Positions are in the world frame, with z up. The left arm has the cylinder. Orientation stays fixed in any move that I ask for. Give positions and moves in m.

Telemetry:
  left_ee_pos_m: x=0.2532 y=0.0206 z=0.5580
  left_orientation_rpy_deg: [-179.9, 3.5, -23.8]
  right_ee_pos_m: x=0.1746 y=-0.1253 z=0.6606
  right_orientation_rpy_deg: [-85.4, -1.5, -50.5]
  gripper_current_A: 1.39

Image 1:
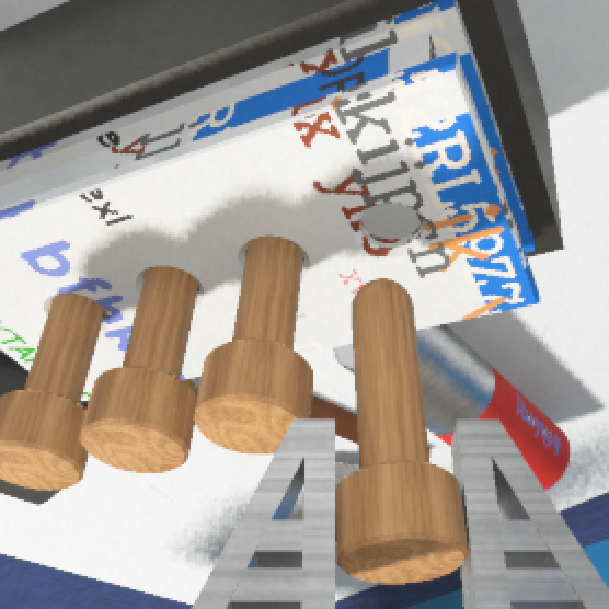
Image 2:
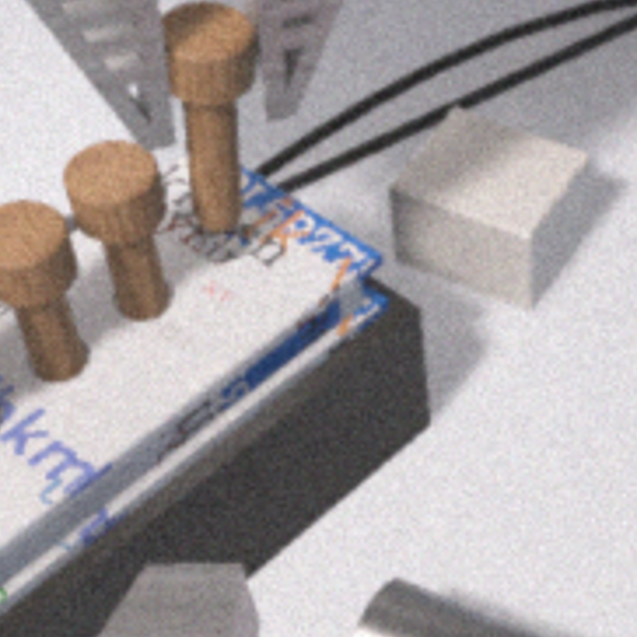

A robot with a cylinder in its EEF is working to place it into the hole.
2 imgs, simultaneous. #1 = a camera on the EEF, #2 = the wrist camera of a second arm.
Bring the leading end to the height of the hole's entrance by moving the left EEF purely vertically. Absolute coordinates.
x=0.2532 y=0.0206 z=0.5516

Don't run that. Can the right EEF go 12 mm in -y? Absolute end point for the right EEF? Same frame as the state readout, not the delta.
x=0.1746 y=-0.1373 z=0.6606

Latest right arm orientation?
[-85.4, -1.5, -50.5]
